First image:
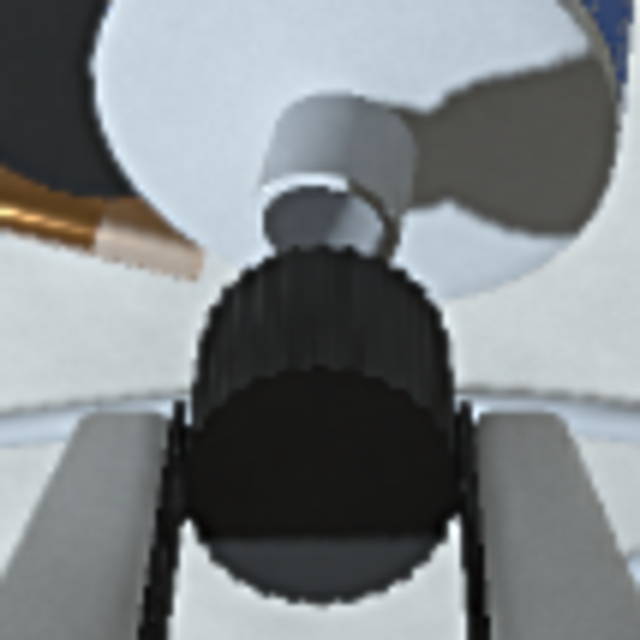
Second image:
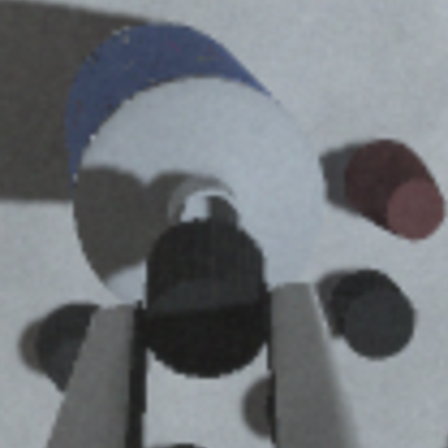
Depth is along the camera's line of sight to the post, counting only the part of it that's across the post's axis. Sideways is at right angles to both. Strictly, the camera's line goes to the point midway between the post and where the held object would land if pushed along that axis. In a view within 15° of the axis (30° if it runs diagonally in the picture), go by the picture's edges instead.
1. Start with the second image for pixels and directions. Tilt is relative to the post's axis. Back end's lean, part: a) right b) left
b
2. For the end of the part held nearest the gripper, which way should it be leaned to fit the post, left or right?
right
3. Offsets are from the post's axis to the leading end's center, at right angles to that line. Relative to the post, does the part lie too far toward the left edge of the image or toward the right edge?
It lies too far toward the left edge.
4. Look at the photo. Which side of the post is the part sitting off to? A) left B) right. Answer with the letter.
A
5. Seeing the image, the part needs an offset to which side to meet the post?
The right
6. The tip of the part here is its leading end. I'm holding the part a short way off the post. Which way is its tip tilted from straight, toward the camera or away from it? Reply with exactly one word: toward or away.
toward
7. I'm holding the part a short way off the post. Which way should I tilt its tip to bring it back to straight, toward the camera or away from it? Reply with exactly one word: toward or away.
away
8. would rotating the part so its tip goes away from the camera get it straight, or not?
yes
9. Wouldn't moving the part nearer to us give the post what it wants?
Yes
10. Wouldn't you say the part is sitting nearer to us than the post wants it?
No
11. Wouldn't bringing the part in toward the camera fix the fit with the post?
Yes
